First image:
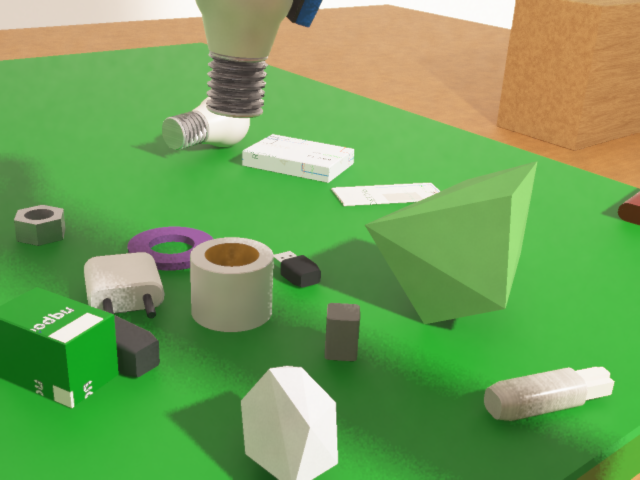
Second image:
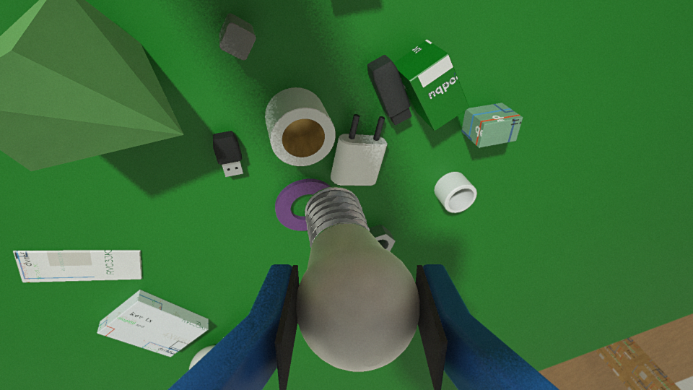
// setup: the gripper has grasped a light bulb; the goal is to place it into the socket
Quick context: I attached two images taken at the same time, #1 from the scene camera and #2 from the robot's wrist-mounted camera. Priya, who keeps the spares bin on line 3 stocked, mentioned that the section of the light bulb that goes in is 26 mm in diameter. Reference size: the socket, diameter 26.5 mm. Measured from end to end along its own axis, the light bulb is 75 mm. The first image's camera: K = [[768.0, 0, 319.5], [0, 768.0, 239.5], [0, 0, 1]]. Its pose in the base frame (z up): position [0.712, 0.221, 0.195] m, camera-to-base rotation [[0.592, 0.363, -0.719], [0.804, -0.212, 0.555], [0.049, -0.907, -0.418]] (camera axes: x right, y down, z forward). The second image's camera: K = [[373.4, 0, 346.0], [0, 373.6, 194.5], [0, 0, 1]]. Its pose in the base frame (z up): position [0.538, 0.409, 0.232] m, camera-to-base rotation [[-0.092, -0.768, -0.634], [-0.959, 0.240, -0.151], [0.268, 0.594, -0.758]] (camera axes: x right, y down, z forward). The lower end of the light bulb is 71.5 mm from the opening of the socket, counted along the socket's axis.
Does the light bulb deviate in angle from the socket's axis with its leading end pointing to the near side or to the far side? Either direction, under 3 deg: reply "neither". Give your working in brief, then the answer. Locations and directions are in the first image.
If it were straight, the light bulb would be seen about 75° from end-on
It's seen about 76° from end-on
Its back end leans 76 - 75 = 1° to the far side, so its leading end points to the near side
Final answer: neither

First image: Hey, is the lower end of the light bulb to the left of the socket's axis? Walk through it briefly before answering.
Leading end at (234, 111), socket at (232, 254)
Gap along the axis ≈ 71.5 mm
Pushed straight in, it lands at (234, 256)
Its miss has a component of 2.1 px right
Scale that way ≈ 2.09 px/mm
Offset = 2.1 / 2.09 = 1.0 mm
Final answer: No

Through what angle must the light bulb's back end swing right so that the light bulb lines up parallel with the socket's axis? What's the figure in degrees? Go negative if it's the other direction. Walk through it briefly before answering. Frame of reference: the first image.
Leading end at (234, 111)
30 mm back along its center line: (239, 42)
If it were straight, that would be at (234, 42)
The difference has a component of 4.9 px right
At about 2.36 px/mm, that's 4.9 / 2.36 = 2.1 mm
Its back end leans asin(2.1 / 30) = 4° that way, so its leading end points left
Final answer: -4

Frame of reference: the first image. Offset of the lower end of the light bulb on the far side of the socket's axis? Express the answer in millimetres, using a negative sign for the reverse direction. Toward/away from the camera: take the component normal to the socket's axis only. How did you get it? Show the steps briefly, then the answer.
The first image: leading end at (234, 111), socket at (232, 254)
The second image: leading end at (331, 207), socket at (303, 138)
Let g be the gap along the axis, d the offset away from the first image's camera, and s the offset to the right in the first image
s ≈ 1.0 mm
In the first image it looks 63.2 mm out along the axis: 0.9 g + 0.44 d = 63.2
In the second image it looks 0.9 mm across the axis (right is positive): -0.63 d - 0.77 s = 0.9
Solving: g = 71.5 mm, d = -2.7 mm
Final answer: -2.7
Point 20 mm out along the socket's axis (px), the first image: (232, 216)
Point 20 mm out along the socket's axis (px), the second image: (310, 155)
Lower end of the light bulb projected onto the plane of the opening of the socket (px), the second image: (303, 134)

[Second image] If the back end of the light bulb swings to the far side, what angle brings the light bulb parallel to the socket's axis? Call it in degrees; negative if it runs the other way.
1
